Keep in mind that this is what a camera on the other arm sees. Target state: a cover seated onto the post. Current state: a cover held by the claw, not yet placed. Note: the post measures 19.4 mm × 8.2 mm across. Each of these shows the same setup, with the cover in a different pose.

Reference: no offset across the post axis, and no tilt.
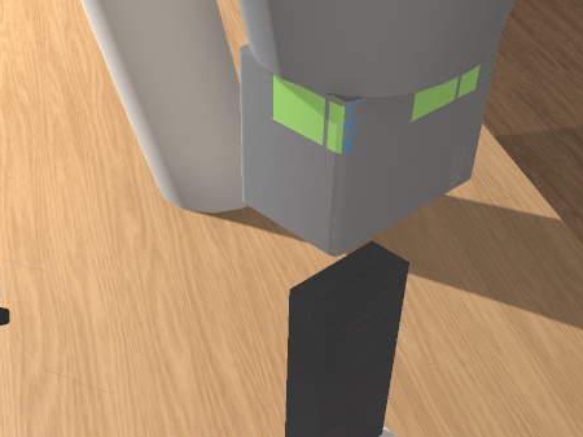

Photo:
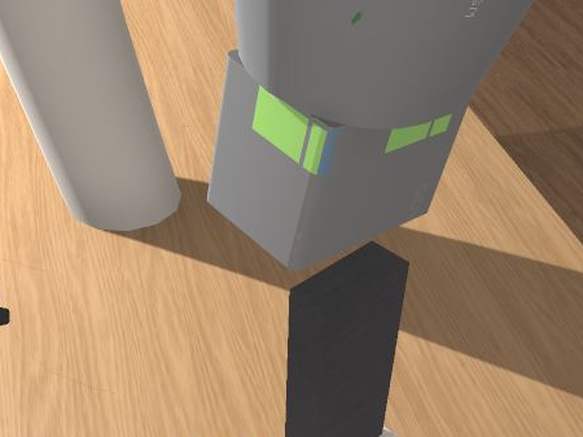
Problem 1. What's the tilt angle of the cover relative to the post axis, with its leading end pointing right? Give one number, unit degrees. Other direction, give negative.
-10
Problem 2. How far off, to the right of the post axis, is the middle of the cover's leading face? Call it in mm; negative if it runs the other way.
-5.4
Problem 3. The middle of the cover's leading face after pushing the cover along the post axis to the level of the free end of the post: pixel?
[317, 274]
